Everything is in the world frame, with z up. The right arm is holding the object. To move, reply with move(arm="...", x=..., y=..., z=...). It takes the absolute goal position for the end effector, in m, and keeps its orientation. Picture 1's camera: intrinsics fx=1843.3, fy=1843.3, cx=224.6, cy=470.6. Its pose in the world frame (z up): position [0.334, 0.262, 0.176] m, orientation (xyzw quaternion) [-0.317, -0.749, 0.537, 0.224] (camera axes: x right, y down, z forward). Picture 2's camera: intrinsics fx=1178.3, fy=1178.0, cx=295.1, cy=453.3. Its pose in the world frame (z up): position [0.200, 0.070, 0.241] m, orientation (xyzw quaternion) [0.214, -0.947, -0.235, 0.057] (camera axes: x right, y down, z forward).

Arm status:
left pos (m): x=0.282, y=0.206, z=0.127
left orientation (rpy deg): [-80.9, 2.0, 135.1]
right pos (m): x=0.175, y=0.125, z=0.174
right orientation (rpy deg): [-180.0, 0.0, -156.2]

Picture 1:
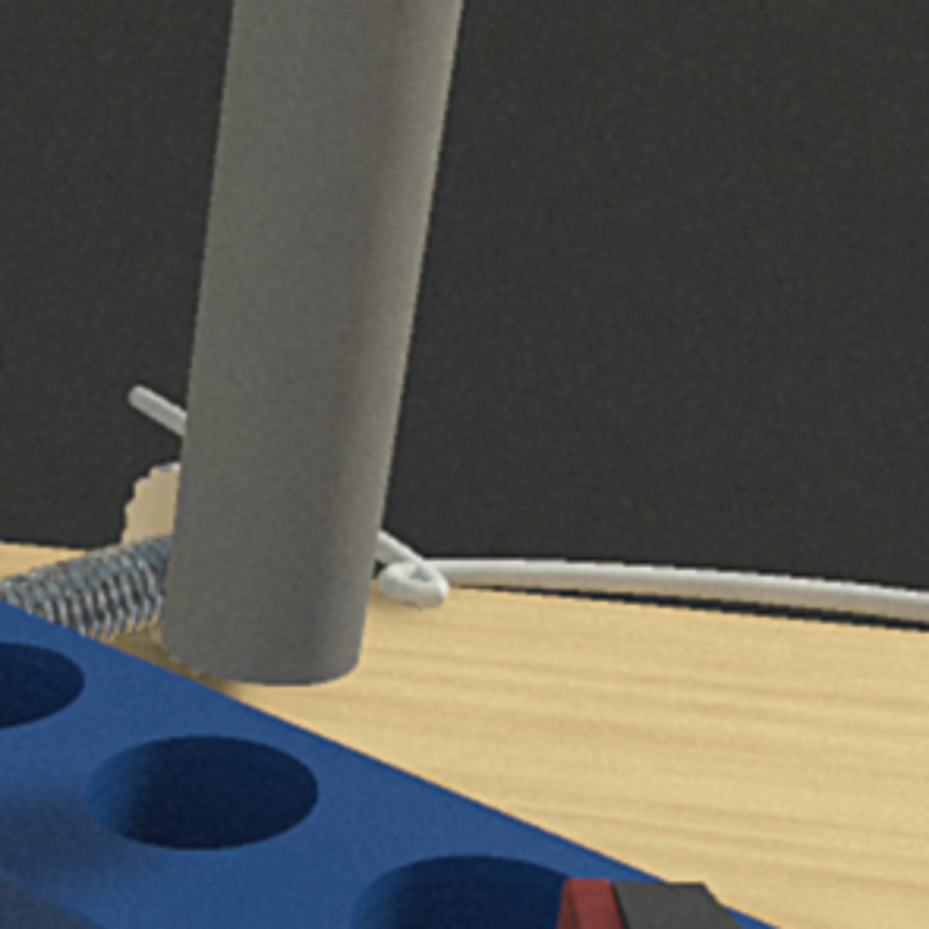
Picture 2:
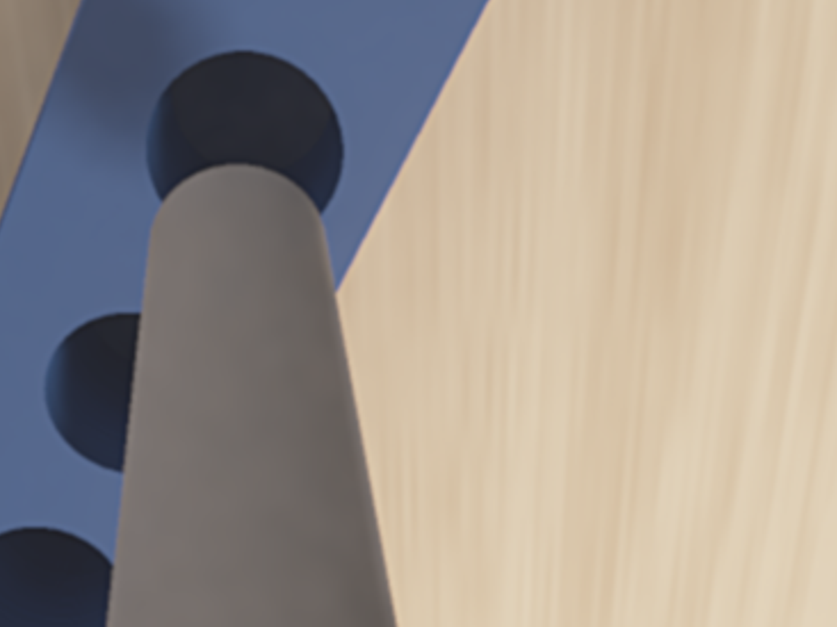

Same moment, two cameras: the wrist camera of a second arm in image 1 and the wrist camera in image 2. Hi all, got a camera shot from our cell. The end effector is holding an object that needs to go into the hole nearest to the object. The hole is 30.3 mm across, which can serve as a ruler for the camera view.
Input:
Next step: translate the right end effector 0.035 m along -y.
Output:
move(arm="right", x=0.175, y=0.090, z=0.174)
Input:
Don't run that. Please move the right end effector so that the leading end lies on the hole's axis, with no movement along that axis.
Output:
move(arm="right", x=0.178, y=0.118, z=0.174)
